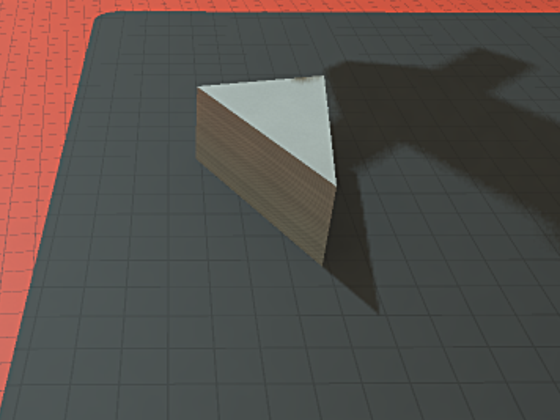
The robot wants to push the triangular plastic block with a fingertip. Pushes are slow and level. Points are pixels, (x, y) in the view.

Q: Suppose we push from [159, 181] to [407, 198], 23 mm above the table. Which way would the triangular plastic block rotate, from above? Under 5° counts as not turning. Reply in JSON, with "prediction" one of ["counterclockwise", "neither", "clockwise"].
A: {"prediction": "counterclockwise"}
